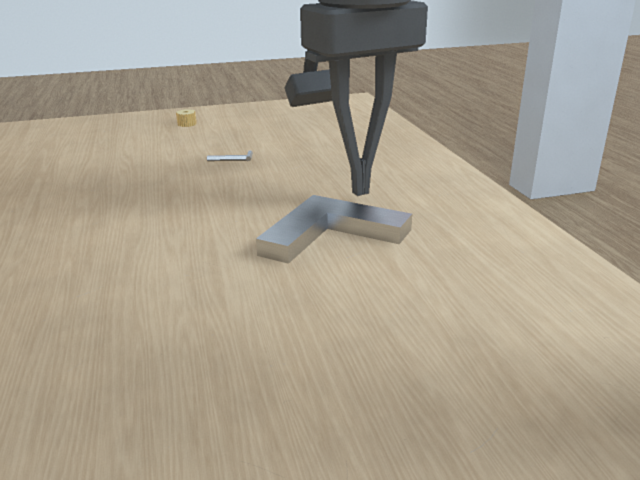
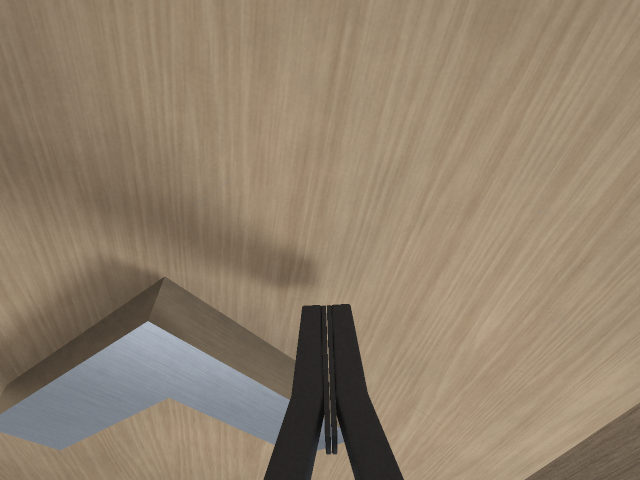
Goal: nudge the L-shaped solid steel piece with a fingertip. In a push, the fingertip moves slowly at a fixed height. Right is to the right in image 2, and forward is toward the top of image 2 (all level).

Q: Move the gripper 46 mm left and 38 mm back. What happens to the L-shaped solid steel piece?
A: It slides along with almost no turn.

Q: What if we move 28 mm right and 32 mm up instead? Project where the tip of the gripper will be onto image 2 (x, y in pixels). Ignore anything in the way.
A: [460, 433]
